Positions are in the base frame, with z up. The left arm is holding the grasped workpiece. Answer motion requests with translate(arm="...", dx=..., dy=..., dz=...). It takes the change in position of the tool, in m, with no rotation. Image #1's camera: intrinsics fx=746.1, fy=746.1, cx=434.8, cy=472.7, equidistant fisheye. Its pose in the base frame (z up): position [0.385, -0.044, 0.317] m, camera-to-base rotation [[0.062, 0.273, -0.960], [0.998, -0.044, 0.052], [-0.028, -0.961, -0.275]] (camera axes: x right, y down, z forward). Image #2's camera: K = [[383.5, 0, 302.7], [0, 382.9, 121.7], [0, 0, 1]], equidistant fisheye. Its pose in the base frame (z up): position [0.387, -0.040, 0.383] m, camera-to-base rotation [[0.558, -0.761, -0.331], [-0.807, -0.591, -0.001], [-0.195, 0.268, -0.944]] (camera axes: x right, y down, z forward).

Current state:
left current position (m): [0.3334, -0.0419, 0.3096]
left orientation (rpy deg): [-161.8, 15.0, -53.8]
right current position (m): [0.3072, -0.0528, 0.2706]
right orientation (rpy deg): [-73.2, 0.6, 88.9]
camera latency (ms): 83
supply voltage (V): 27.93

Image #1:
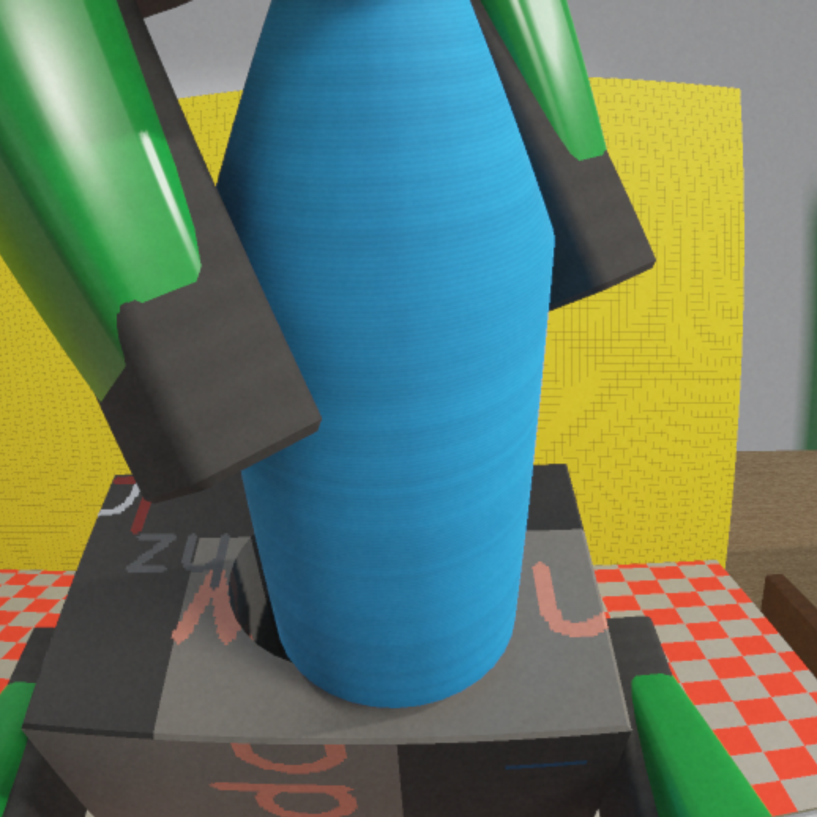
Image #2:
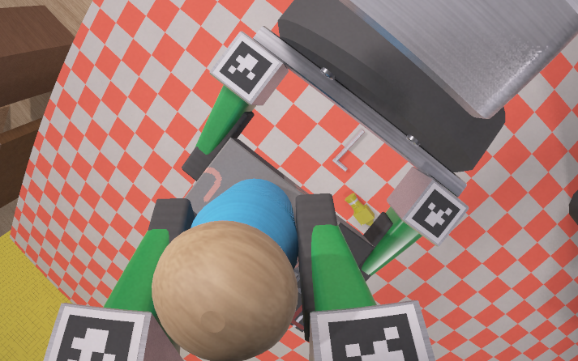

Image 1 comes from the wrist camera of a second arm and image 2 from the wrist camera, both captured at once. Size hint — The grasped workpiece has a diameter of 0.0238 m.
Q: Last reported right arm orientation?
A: [-73.2, 0.6, 88.9]
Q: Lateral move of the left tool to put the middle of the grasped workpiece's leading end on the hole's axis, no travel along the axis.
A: translate(arm="left", dx=-0.0054, dy=-0.0057, dz=0.0024)
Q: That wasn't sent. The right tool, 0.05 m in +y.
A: translate(arm="right", dx=0.0000, dy=0.0500, dz=0.0000)
